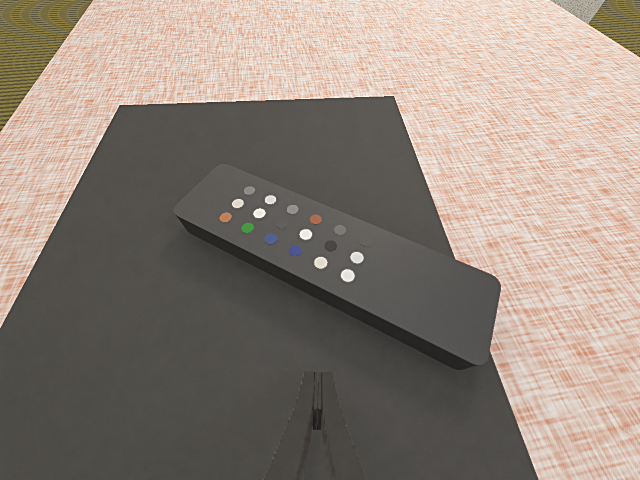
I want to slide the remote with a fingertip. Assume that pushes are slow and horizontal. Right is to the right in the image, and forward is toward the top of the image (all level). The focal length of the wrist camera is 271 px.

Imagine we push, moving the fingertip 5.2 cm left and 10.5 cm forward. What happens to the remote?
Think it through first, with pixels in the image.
The push goes from (318, 381) to (238, 201).
In the image, it goes mostly up.
The center of mass is at (324, 251).
The push's line passes left of the center of mass.
Pushing up, left of the center of mass, turns it clockwise.
Answer: It slides, and turns clockwise by about 15° (seen from above).
